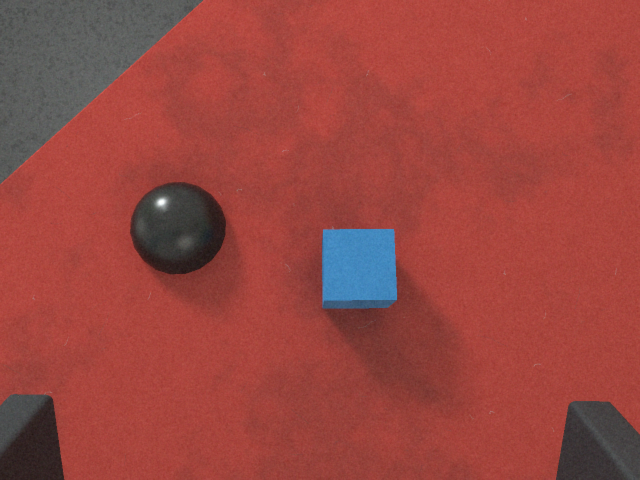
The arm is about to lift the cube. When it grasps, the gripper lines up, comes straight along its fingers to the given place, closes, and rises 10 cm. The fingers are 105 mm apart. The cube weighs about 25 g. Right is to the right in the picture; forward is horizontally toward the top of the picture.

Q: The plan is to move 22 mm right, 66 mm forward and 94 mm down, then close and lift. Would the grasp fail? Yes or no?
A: Yes

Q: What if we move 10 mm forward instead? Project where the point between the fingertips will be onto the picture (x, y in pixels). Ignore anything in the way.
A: (311, 398)

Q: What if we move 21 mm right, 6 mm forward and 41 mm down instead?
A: (386, 403)

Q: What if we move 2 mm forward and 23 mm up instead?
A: (309, 454)

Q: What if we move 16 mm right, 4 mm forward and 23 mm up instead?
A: (402, 437)
